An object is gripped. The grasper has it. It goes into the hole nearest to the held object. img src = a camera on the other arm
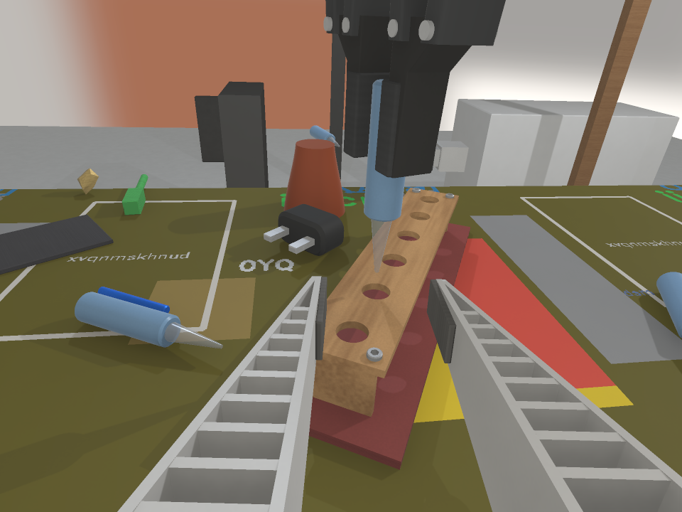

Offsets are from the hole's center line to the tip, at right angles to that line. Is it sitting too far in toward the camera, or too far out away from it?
Too far out away from it

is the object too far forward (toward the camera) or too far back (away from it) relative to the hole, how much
too far back, 1.7 mm
